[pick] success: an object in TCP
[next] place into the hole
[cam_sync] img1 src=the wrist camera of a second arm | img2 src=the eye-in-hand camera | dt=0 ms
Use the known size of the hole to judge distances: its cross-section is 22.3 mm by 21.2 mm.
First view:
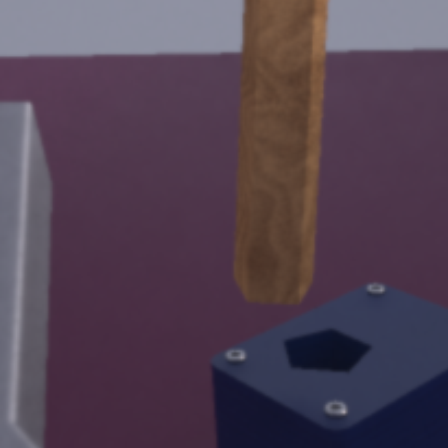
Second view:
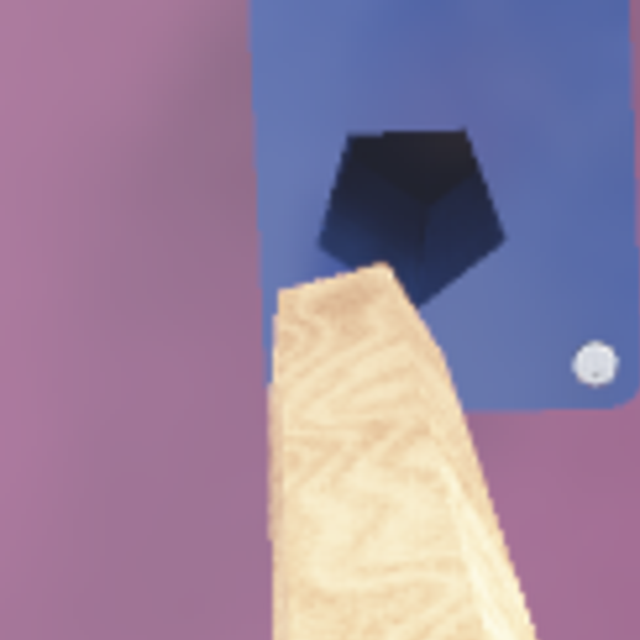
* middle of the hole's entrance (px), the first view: (325, 350)
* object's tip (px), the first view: (273, 286)
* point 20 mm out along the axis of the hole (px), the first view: (321, 273)
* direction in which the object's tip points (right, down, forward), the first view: [-0.03, 0.97, 0.24]
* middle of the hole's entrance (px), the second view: (410, 212)
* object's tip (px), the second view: (349, 350)
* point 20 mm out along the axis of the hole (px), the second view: (402, 256)
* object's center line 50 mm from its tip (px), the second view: (377, 526)
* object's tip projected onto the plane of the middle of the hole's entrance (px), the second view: (361, 302)
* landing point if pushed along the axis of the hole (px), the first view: (277, 357)
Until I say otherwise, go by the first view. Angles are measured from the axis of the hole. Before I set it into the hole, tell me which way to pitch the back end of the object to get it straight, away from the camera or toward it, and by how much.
Away from the camera by 4°
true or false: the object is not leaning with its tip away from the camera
false
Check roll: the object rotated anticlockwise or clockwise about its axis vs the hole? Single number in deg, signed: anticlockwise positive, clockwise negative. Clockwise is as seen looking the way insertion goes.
11
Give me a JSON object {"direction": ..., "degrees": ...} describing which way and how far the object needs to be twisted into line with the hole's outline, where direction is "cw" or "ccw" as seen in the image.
{"direction": "cw", "degrees": 11}
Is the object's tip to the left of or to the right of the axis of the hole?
left
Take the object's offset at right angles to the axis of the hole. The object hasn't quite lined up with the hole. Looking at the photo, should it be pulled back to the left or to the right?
It should be pulled back to the right.
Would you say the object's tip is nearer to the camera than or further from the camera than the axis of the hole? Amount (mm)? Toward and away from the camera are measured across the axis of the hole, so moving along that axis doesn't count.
nearer, 2.6 mm
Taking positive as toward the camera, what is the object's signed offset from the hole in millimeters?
+2.6 mm
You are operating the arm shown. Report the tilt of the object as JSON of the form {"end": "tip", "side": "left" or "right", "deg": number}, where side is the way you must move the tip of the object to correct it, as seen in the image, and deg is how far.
{"end": "tip", "side": "right", "deg": 5}
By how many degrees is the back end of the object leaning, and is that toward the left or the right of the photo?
5°, toward the right.
